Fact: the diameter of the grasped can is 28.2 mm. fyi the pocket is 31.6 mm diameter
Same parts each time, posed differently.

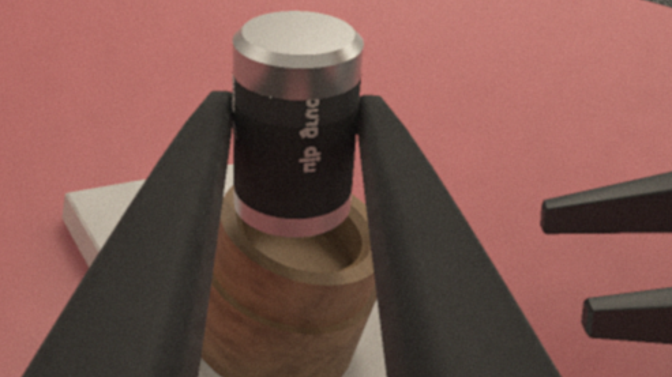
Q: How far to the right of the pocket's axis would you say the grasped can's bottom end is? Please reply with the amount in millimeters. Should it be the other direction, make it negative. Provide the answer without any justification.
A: -4

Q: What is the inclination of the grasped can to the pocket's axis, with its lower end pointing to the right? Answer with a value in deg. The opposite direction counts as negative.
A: 12.4

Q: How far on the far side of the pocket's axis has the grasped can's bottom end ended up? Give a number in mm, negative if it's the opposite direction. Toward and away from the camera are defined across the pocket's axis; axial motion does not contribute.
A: -6
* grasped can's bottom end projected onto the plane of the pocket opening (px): [284, 231]
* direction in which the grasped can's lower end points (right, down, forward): [-0.03, 0.88, 0.48]

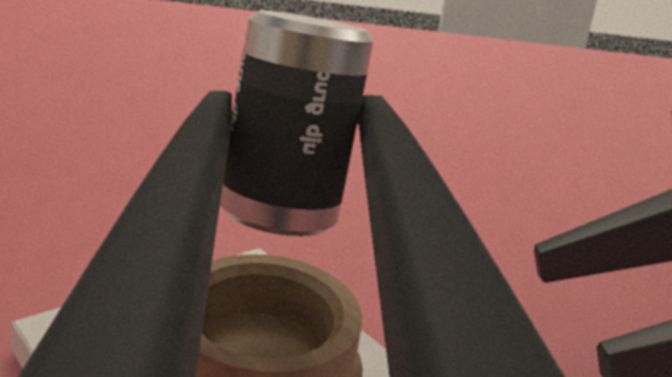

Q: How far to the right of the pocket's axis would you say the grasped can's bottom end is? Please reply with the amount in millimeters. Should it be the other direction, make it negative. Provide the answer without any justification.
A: 1

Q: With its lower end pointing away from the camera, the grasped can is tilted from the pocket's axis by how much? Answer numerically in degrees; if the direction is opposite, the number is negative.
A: -9.5

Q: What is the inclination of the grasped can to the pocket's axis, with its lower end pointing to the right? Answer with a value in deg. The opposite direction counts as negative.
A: -4.2

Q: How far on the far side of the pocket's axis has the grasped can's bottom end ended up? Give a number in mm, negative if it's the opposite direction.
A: 13
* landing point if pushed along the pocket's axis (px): [270, 275]
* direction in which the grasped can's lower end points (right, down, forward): [-0.18, 0.97, 0.18]

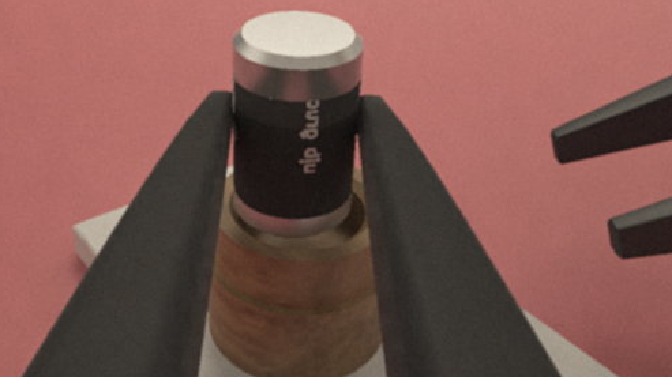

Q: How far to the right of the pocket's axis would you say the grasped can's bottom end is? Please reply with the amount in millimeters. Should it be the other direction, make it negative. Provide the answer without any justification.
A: -2

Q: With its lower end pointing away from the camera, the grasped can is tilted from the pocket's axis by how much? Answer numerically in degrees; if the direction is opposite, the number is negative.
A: 0.0

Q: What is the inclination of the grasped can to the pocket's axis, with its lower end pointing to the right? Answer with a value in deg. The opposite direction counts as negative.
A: 0.0

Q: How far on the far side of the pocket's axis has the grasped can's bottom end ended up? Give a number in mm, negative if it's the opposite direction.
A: -2
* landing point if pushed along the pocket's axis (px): [292, 207]
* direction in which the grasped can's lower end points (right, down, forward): [-0.03, 0.87, 0.49]

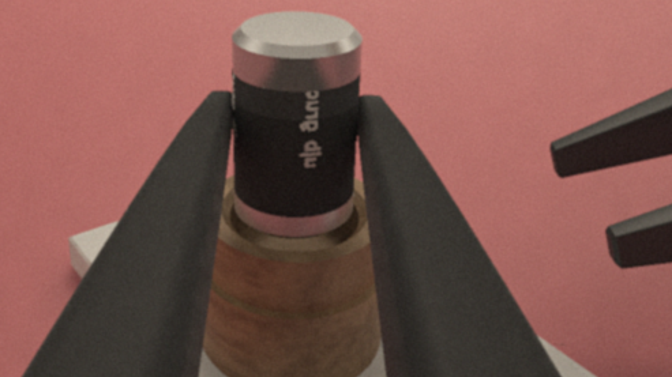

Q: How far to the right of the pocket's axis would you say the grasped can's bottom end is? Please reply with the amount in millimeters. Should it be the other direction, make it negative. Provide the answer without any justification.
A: 0

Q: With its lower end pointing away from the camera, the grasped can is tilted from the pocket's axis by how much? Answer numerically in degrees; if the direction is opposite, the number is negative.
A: -1.7

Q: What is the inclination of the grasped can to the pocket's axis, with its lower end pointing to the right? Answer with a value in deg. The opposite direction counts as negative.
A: 0.7

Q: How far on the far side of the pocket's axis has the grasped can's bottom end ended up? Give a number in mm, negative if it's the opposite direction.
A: -2
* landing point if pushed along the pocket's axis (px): [293, 212]
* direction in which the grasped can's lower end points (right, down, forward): [-0.02, 0.91, 0.40]

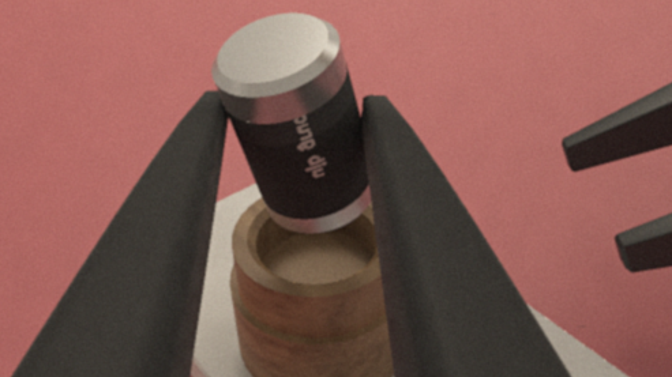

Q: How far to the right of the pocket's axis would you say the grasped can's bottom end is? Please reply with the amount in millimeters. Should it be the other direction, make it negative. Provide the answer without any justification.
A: 2

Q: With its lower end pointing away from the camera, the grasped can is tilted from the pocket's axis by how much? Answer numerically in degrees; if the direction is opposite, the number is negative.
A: 7.2

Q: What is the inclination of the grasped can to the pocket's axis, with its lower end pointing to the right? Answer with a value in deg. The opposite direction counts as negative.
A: 11.0

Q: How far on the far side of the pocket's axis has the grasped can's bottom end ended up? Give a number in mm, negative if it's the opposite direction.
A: 0
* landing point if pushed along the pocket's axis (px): [324, 233]
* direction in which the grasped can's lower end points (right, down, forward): [0.26, 0.75, 0.61]
